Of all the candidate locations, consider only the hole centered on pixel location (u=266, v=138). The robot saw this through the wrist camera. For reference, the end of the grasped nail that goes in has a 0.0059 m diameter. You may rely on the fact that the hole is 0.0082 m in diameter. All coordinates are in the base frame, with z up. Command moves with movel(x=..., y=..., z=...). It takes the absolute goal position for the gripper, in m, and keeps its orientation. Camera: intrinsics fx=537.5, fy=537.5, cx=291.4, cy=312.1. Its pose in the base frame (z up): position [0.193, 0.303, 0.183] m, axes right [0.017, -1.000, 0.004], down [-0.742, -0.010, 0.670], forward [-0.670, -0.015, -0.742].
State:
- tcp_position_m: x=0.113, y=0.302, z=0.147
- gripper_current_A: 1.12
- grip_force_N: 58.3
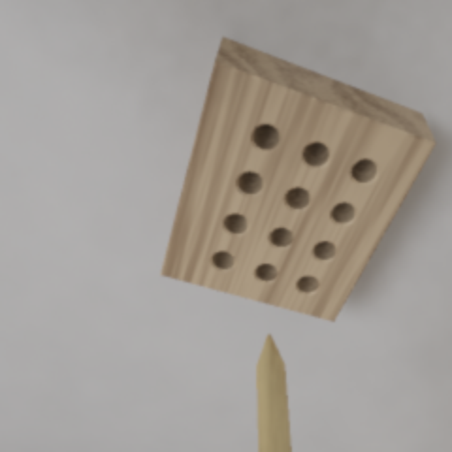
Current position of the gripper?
x=0.113, y=0.302, z=0.147
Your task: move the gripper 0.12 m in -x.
movel(x=-0.007, y=0.302, z=0.147)
